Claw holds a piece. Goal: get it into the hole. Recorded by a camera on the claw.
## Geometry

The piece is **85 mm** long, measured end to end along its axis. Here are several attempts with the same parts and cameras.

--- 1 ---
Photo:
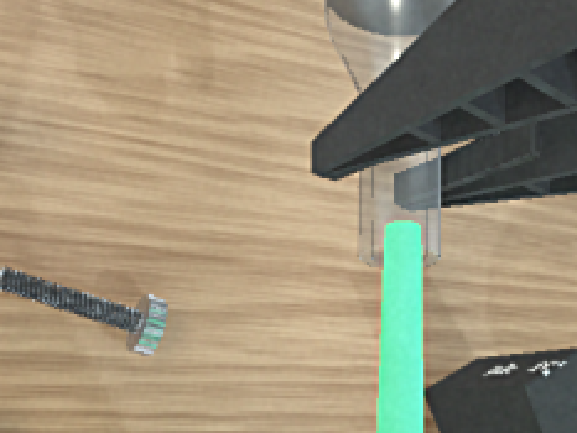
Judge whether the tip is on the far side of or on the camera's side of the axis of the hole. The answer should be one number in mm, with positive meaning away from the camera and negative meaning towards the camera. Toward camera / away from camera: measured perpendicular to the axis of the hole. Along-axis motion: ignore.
-16.4
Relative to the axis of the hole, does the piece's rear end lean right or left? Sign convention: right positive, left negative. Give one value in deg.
0
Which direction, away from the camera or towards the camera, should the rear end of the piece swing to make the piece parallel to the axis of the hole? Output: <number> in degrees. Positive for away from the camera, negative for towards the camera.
5
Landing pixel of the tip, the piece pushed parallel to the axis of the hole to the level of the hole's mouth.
(403, 226)

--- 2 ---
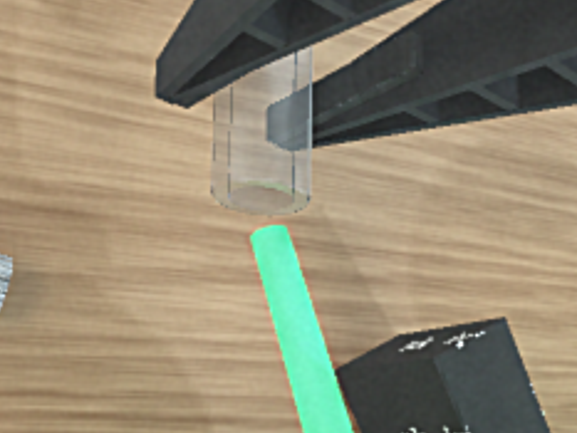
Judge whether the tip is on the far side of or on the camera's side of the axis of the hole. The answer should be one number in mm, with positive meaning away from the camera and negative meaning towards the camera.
5.0
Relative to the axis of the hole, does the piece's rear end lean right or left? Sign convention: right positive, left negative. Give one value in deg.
17
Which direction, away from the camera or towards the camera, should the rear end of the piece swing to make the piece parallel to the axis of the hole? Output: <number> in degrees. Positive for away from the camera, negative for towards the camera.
3
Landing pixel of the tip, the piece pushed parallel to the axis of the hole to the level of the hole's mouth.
(269, 212)

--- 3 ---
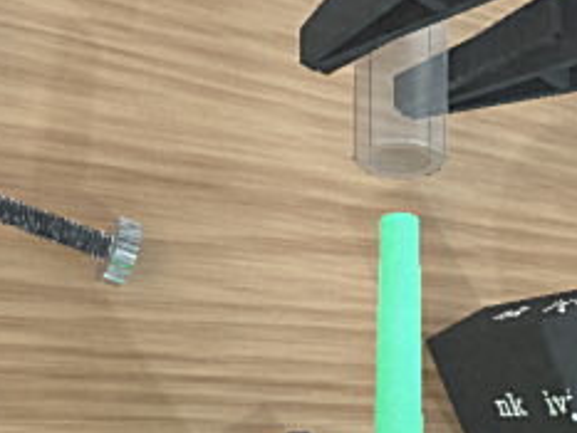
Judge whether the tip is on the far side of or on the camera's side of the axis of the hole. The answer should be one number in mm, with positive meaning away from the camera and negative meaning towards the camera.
0.0
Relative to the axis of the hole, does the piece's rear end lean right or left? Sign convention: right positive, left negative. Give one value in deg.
0
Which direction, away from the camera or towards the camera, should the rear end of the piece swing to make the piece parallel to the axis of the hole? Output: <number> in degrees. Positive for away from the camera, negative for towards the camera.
0
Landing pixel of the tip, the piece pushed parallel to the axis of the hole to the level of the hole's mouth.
(399, 161)

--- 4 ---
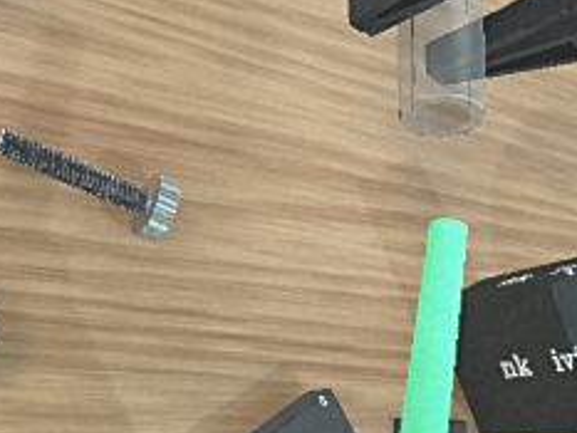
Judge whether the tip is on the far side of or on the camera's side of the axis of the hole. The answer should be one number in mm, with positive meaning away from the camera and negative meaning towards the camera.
-6.5
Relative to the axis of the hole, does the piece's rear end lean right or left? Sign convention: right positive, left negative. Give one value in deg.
-8
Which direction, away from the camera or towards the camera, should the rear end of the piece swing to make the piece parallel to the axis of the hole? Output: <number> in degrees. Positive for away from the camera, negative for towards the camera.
1
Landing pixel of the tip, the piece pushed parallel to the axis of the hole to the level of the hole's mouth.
(445, 97)

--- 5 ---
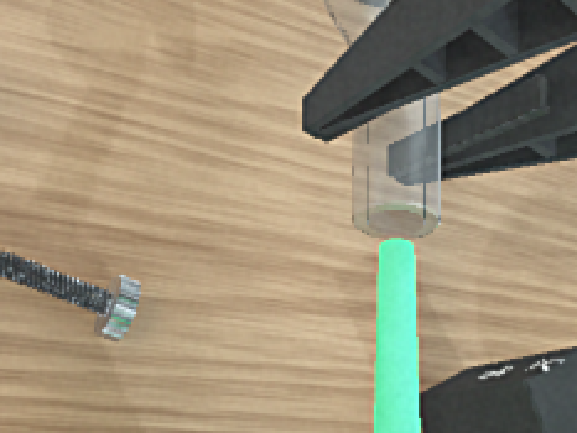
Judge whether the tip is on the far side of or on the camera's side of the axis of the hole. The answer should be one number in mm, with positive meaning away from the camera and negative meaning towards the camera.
3.0
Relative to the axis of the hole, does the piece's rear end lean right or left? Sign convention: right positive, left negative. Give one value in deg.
0
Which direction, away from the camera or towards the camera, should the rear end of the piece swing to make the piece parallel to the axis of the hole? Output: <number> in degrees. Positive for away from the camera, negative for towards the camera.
9
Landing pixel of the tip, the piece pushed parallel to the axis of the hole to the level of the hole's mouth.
(396, 230)

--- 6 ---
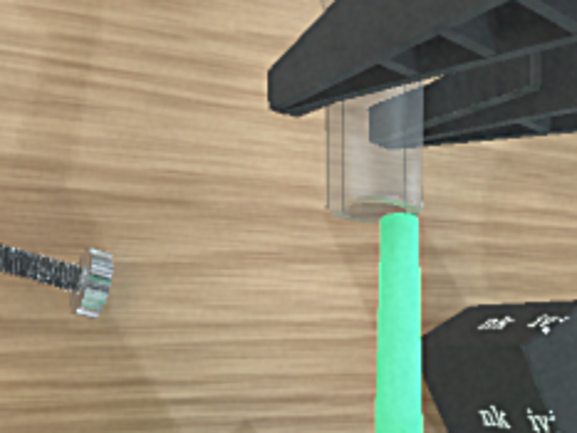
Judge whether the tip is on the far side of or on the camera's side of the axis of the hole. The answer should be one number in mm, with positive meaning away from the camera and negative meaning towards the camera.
3.1
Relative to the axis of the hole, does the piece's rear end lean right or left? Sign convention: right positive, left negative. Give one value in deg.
-1
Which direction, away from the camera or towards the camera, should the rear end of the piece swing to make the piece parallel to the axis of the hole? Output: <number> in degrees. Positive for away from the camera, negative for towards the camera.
6
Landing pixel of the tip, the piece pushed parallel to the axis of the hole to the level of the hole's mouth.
(399, 217)

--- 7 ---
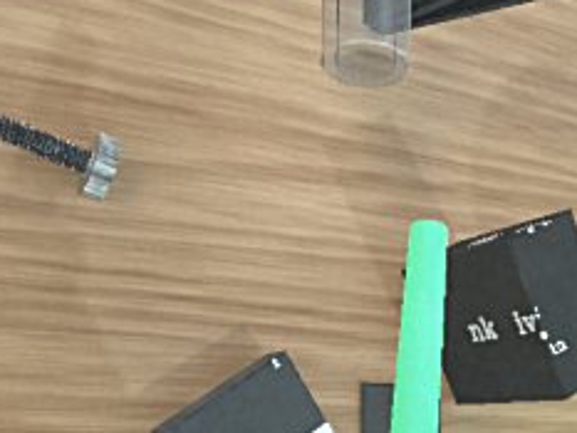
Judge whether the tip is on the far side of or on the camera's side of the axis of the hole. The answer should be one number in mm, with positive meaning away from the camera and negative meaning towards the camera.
-0.4
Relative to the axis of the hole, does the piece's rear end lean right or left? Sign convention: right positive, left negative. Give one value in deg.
-4
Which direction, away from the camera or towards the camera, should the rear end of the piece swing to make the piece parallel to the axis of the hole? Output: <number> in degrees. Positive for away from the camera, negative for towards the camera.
4
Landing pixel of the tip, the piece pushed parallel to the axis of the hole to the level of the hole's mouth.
(429, 66)

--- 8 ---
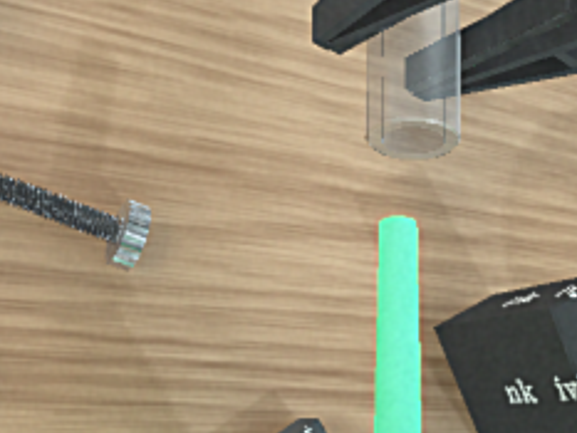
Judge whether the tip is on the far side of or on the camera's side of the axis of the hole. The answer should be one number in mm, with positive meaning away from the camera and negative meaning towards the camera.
3.0
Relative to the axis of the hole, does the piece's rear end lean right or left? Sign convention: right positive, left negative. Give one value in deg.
0
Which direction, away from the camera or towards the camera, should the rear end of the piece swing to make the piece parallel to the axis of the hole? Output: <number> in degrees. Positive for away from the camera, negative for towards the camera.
2
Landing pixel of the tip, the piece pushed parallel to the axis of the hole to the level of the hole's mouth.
(398, 150)
